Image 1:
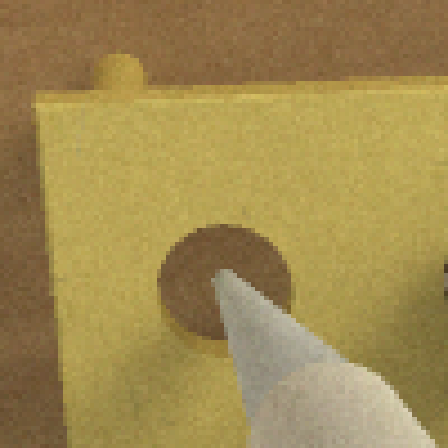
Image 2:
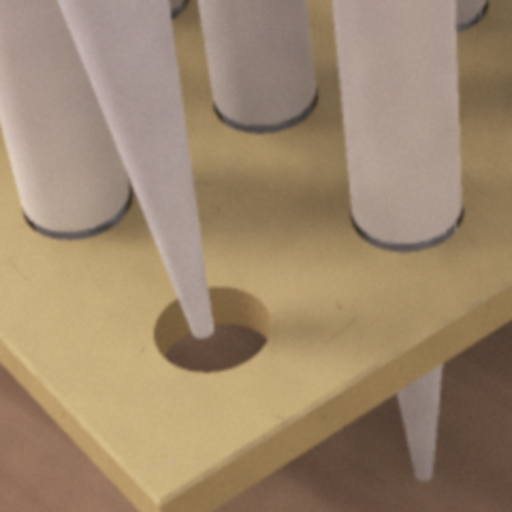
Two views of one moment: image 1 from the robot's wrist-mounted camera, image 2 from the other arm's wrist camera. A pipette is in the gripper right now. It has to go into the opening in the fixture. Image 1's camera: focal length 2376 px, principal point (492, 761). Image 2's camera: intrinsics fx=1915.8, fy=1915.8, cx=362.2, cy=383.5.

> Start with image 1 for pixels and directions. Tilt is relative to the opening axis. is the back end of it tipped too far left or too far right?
right
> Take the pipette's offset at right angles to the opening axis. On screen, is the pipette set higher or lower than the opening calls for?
higher
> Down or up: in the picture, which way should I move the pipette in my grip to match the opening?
down
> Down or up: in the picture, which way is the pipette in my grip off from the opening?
up
